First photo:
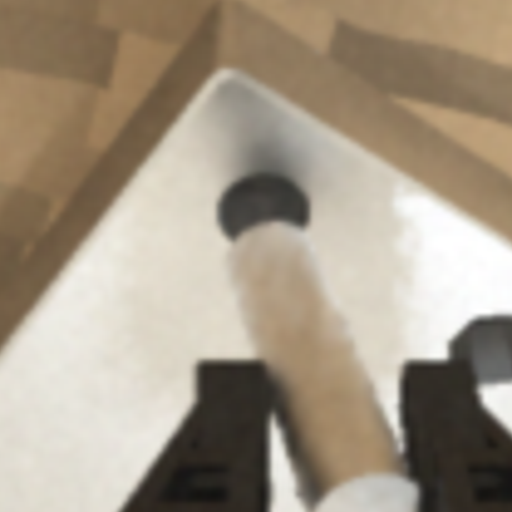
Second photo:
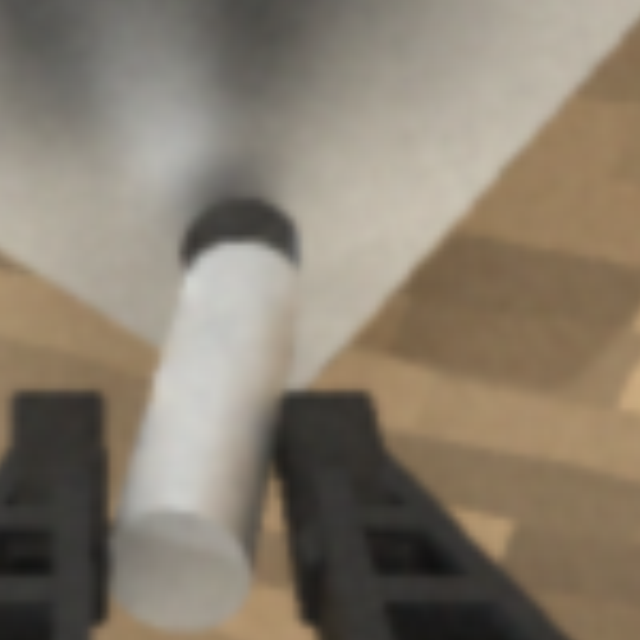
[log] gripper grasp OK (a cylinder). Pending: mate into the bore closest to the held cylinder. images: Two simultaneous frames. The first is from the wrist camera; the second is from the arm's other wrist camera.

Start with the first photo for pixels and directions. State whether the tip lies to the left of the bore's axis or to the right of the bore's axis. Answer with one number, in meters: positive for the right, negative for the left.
+0.0006
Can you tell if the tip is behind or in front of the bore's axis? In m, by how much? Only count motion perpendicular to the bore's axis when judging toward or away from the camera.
behind, 0.0005 m
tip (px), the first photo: x=269, y=261
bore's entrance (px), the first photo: x=263, y=213
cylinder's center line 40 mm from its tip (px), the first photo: x=358, y=492
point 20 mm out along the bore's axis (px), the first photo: x=266, y=311
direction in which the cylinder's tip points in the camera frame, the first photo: [-0.20, -0.62, 0.76]
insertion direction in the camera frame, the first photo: [0.00, -0.64, 0.77]
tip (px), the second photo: x=243, y=295
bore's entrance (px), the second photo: x=241, y=252
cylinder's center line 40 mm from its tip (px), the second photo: x=182, y=546
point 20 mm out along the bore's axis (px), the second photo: x=260, y=355
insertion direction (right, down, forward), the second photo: [0.00, -0.52, 0.85]
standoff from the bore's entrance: 0.0096 m
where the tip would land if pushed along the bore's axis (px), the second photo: x=235, y=248
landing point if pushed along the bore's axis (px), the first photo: x=268, y=216
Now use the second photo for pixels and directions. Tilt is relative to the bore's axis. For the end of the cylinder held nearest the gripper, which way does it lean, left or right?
left
